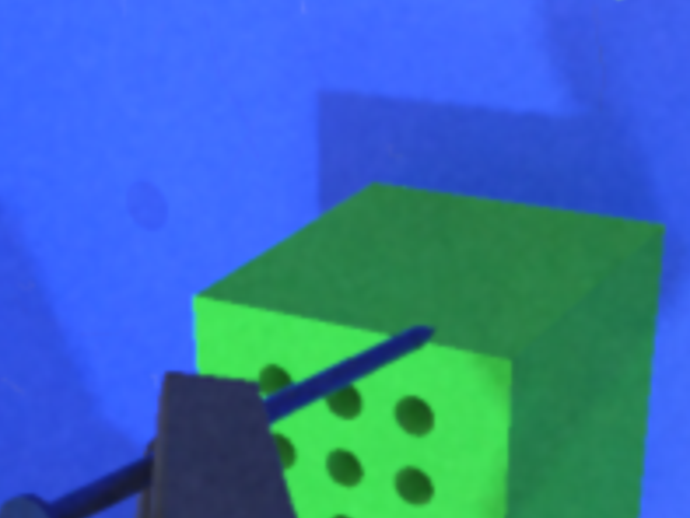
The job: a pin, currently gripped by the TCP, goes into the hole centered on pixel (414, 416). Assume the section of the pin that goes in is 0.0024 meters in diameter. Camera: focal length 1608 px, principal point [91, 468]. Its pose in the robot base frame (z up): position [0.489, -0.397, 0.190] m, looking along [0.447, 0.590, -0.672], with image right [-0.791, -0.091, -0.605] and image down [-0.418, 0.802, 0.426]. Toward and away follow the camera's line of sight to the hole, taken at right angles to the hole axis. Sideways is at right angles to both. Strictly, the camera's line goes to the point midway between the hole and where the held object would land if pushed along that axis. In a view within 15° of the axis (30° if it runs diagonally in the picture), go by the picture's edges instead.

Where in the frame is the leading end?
[434, 328]
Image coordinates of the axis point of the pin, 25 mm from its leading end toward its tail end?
[315, 388]
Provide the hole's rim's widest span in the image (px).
46 px
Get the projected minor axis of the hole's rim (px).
36 px
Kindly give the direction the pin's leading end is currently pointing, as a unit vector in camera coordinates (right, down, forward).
[0.59, -0.28, 0.75]
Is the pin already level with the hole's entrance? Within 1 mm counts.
no
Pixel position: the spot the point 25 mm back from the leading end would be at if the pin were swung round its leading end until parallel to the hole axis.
[308, 428]
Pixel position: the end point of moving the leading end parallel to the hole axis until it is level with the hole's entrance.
[462, 306]
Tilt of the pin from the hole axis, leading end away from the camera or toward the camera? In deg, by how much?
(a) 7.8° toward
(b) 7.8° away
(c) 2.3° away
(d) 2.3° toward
b
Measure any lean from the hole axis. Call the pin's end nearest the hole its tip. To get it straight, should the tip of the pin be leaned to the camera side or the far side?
Lean it 7.8° to the camera side.
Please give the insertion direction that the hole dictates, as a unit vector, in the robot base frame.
[0.00, 0.00, -1.00]
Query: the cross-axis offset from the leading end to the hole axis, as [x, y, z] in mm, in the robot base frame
[2.2, 15.2, 0.0]
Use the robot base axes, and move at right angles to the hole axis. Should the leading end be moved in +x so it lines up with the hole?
yes
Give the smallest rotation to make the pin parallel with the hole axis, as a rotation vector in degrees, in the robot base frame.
[-10, -1, 0]
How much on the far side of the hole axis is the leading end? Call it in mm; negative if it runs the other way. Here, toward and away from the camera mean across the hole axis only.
-14
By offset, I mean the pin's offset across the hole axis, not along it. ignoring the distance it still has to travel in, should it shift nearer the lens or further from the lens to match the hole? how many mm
further from the lens, 14 mm
